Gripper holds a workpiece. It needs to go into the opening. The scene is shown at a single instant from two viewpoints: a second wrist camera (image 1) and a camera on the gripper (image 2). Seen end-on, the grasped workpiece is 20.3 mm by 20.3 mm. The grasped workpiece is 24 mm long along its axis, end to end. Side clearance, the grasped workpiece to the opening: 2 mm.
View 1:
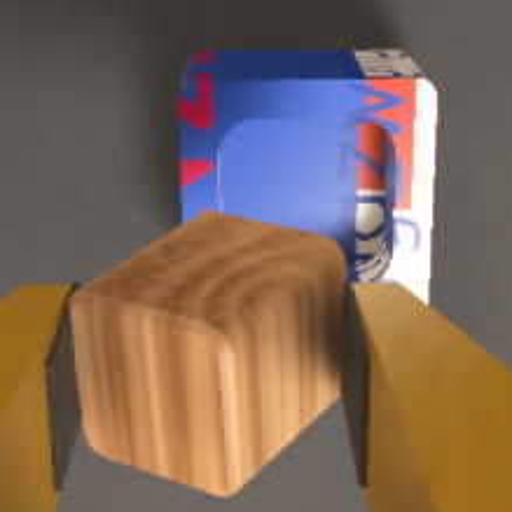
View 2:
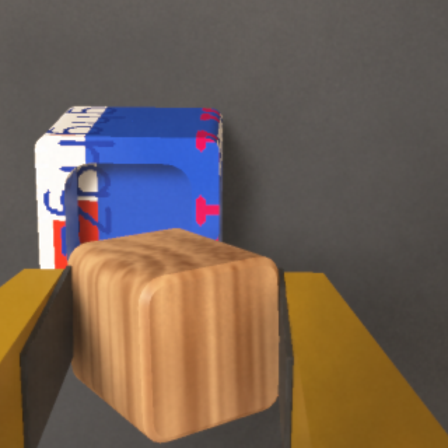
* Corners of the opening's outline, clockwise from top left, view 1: (217, 119), (397, 118), (391, 289), (220, 290)

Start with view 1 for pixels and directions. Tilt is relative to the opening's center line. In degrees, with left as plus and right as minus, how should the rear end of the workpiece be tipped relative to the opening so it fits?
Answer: -34°

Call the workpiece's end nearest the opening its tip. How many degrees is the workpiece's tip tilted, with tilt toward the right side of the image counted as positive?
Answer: 34°
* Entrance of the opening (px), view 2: (128, 224)
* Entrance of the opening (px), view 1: (307, 206)
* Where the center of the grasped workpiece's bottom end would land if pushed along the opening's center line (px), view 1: (266, 217)

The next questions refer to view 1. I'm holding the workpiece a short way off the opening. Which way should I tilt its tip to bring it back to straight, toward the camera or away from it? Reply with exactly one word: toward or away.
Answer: away

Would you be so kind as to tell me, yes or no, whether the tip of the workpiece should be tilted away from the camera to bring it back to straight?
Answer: Yes
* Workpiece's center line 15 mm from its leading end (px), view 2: (181, 328)
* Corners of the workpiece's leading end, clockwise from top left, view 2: (70, 250), (184, 231), (188, 348), (76, 377)
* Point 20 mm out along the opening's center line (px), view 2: (112, 266)
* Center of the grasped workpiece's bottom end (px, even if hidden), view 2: (132, 301)
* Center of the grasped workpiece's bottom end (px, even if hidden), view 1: (274, 301)
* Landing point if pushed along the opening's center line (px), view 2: (157, 217)
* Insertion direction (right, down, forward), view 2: [0.00, -0.22, 0.98]
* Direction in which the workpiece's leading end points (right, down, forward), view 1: [0.52, -0.46, 0.72]

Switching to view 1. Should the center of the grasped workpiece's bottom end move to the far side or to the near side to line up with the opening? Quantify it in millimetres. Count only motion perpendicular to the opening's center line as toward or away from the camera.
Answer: Near side, 0.7 mm

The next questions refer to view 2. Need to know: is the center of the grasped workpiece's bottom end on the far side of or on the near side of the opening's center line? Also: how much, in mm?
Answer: Near side, 3.2 mm

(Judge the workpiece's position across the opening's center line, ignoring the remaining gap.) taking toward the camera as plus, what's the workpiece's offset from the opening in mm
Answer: +3.2 mm
